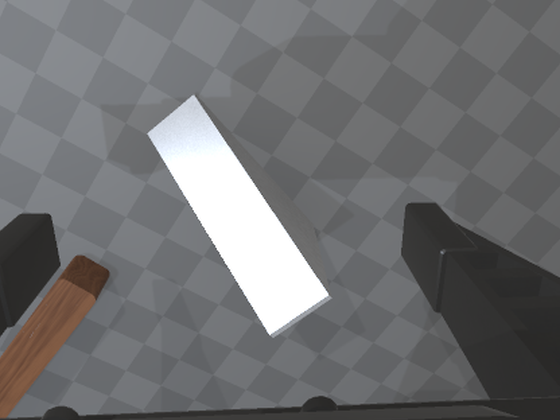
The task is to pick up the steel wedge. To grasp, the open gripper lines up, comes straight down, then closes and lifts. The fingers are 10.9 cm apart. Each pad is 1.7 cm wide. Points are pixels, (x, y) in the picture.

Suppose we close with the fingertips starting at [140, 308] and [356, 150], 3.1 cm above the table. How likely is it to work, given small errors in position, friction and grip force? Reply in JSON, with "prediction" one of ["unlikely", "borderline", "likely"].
{"prediction": "borderline"}
